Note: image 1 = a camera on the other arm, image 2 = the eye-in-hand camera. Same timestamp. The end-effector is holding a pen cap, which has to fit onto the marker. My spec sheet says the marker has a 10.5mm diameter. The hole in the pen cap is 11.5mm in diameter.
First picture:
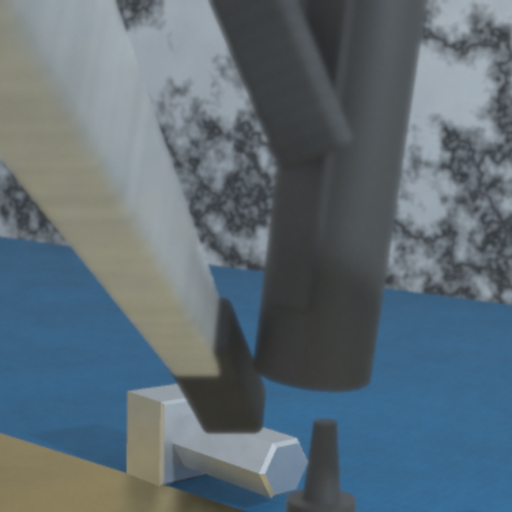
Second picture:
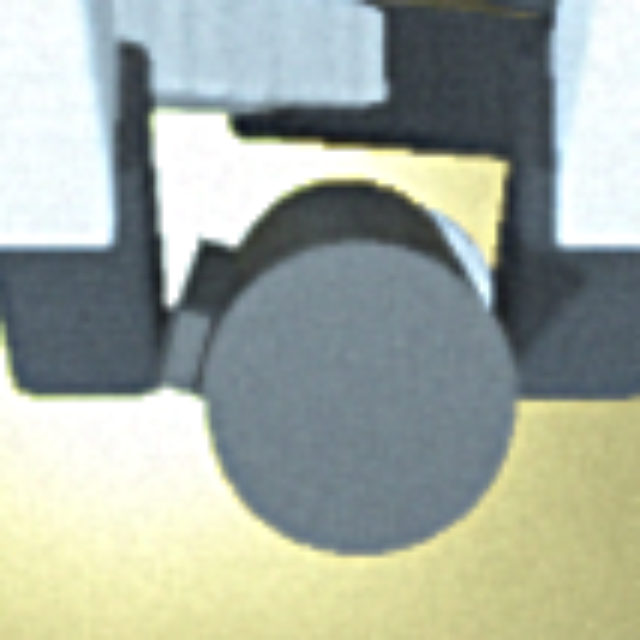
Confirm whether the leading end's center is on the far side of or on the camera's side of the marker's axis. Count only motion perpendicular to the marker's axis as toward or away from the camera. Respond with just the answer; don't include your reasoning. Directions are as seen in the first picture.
Camera's side
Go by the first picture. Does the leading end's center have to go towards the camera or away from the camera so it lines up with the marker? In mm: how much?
6 mm away
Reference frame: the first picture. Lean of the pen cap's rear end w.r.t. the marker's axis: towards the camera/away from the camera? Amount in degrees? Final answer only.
3 degrees towards
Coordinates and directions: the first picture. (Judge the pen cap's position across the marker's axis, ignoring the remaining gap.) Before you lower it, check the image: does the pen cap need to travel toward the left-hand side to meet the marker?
No
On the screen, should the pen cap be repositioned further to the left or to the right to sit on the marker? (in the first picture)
It should be repositioned further to the right.
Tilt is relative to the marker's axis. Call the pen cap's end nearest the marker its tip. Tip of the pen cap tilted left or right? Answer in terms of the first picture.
Left
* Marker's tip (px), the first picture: [325, 421]
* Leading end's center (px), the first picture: [312, 374]
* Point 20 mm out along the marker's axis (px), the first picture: [332, 274]
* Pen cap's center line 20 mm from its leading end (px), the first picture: [332, 221]
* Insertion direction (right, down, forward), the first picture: [-0.08, 0.97, 0.22]
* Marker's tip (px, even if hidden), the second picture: [424, 310]
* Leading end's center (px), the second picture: [343, 294]
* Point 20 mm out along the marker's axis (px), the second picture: [453, 316]
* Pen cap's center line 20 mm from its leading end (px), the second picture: [348, 330]
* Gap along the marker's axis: 8 mm
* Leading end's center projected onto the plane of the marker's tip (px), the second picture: [335, 292]
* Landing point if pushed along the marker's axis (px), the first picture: [309, 431]
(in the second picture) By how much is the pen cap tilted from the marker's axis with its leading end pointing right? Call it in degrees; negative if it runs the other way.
+3
